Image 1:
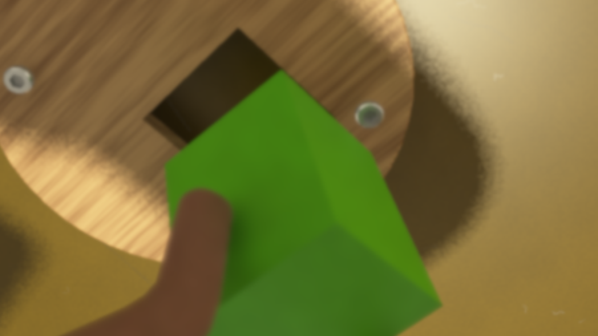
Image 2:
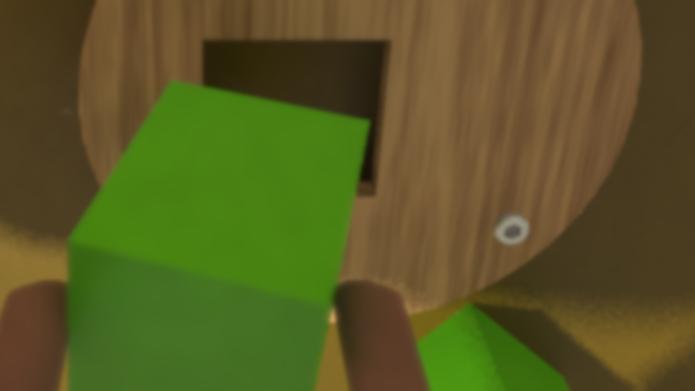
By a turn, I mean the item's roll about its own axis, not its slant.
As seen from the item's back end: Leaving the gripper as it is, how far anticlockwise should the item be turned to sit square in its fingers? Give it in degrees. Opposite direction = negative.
4

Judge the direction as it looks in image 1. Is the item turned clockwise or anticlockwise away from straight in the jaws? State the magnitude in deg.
Clockwise, 4°
